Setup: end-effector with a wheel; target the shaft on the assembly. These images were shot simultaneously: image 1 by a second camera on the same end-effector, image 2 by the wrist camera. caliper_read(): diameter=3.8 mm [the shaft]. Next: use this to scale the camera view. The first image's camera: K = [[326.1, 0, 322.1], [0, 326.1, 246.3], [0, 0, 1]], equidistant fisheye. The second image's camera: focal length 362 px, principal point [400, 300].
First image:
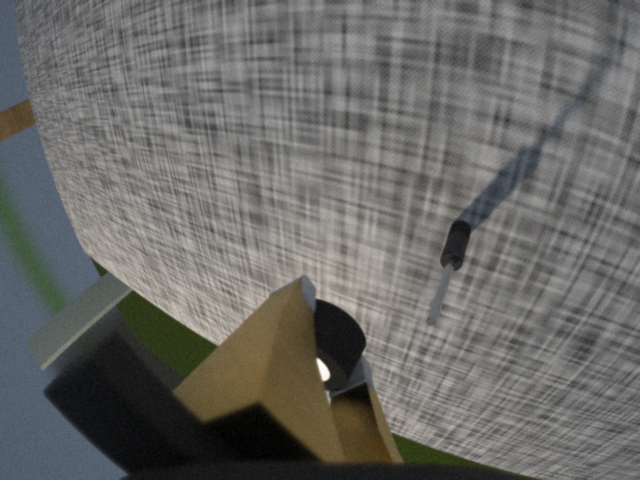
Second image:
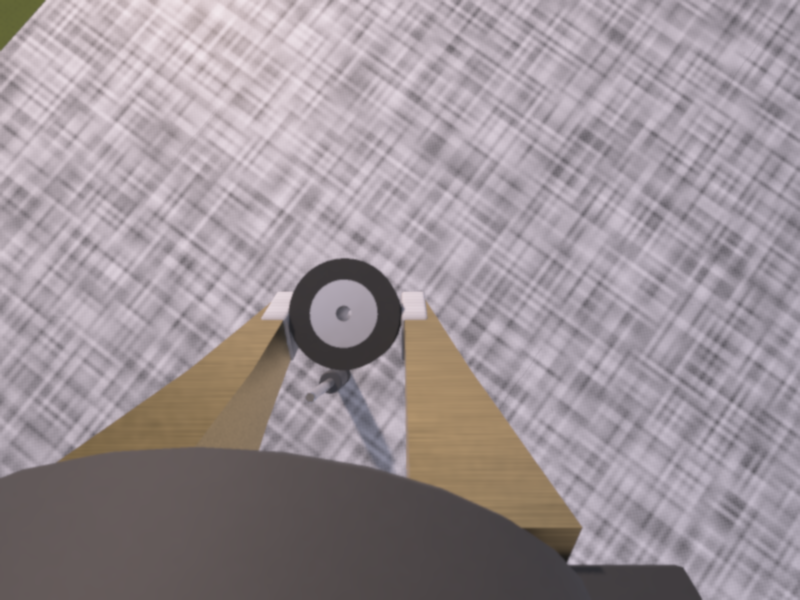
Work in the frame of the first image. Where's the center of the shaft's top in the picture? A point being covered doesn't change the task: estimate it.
[430, 323]
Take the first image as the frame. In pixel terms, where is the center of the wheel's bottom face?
[326, 327]
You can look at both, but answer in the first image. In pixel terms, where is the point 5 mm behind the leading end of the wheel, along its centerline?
[320, 338]
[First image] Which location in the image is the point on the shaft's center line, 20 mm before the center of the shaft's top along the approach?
[413, 367]
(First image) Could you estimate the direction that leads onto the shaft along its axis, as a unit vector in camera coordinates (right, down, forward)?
[0.48, -0.54, 0.69]
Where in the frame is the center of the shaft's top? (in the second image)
[310, 397]
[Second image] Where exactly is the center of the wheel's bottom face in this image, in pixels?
[354, 315]
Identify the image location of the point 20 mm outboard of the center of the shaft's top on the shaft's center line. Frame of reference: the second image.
[293, 409]
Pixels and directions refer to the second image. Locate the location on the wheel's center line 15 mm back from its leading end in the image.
[344, 313]
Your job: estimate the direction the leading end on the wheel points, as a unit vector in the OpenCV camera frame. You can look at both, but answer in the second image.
[0.05, 0.08, 1.00]
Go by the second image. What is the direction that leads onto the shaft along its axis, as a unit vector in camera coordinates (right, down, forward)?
[0.00, 0.08, 1.00]
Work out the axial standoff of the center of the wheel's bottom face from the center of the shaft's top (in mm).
16 mm
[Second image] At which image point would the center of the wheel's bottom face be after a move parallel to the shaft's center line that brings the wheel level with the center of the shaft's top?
[359, 317]
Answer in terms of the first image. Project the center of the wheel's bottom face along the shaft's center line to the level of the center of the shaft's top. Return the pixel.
[346, 298]
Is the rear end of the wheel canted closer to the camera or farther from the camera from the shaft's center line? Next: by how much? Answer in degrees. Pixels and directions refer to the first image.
Farther, 2°
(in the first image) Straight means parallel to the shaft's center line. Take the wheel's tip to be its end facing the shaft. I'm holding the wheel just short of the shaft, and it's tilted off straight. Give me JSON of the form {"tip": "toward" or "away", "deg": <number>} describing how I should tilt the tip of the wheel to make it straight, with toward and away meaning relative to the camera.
{"tip": "away", "deg": 2}
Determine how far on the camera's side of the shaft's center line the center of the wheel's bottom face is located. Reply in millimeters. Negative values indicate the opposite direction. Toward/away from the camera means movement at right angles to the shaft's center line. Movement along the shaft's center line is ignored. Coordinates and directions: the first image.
-9
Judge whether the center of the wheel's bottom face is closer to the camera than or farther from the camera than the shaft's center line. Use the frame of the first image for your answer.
Farther
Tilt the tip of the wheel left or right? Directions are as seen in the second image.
Left
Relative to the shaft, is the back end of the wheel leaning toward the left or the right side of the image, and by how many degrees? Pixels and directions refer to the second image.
Toward the left side, 3 degrees
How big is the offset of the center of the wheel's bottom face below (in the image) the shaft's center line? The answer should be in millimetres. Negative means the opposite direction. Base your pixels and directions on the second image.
-28
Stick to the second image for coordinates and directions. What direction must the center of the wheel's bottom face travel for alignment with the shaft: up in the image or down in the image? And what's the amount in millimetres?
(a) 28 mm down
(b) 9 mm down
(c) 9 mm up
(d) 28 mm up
a
